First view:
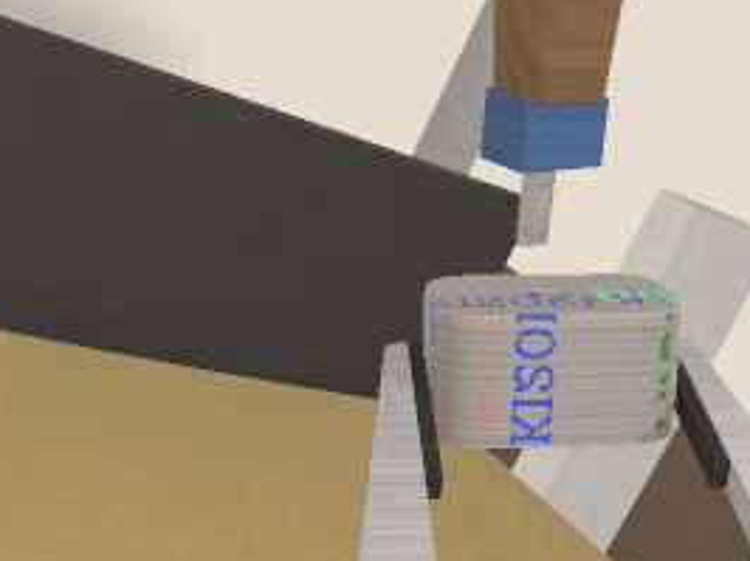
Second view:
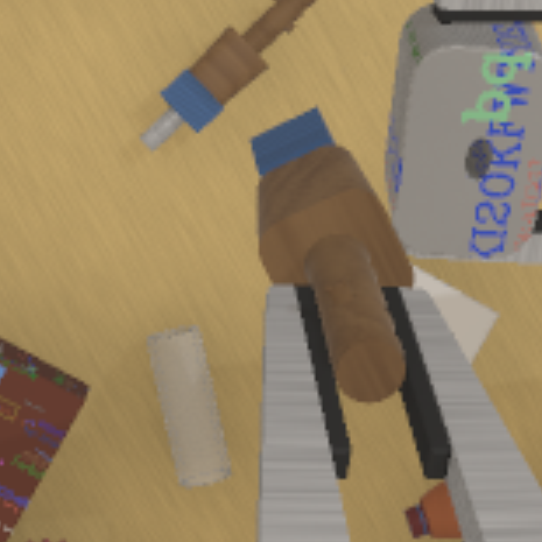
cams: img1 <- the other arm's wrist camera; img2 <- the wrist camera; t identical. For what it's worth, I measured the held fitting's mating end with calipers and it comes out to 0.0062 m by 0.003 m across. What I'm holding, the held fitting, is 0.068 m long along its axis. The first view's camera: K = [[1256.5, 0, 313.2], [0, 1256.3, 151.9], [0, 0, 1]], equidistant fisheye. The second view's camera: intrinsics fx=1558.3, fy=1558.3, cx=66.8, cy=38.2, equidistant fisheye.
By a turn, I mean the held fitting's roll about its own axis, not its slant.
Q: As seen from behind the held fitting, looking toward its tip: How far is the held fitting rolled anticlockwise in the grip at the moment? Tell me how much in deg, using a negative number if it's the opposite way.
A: 29
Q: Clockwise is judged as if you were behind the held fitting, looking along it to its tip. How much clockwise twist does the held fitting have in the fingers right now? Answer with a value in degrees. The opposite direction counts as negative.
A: -29
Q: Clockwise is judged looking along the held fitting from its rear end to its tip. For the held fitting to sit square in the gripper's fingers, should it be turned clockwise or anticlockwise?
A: Clockwise
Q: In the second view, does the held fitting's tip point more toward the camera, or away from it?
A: Away
